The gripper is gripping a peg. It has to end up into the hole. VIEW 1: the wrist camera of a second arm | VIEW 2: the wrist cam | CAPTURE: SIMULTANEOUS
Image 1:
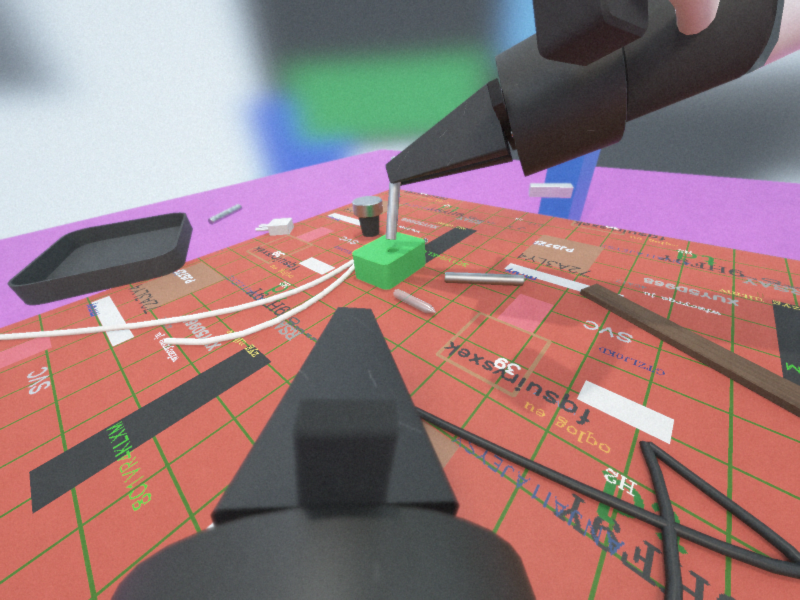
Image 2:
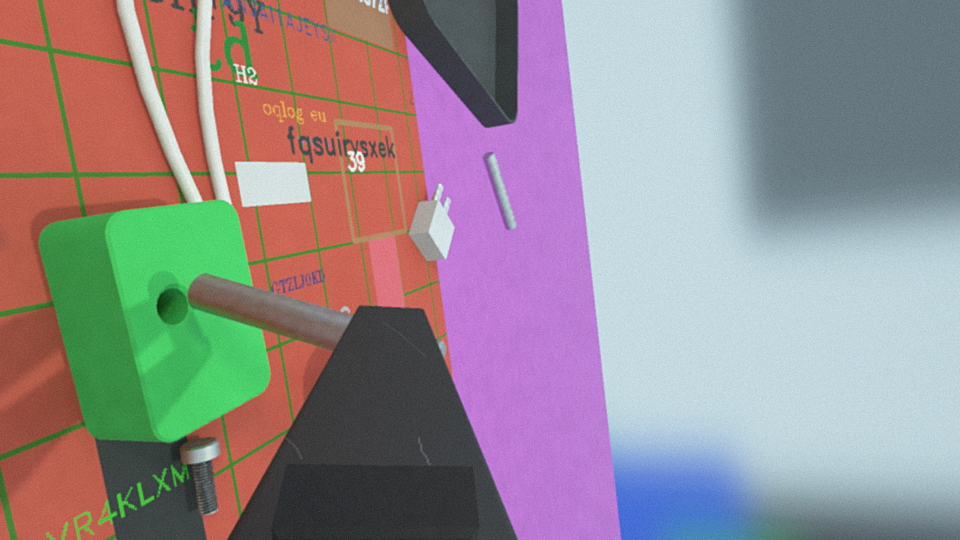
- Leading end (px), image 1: (390, 239)
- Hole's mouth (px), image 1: (392, 249)
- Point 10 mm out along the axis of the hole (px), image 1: (392, 239)
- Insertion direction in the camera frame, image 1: [0.06, 0.82, 0.57]
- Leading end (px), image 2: (198, 290)
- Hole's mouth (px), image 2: (175, 306)
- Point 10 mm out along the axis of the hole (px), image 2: (203, 304)
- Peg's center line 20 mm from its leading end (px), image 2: (265, 310)
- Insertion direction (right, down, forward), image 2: [-0.92, 0.08, 0.38]
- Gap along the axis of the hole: 1.17 cm
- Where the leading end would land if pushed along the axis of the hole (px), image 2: (166, 293)
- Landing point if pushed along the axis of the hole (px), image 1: (391, 251)
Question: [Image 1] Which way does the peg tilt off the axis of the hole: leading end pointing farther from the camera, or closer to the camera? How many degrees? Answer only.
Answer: 19° closer
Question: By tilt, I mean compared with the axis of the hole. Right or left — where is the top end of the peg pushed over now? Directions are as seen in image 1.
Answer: It is pushed over to the right.
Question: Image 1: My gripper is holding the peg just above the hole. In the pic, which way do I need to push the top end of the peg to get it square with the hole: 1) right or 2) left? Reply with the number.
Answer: 2
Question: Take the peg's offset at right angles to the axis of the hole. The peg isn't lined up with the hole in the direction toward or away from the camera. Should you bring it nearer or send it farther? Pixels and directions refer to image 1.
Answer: Farther
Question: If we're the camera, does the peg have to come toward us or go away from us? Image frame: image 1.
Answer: away from us
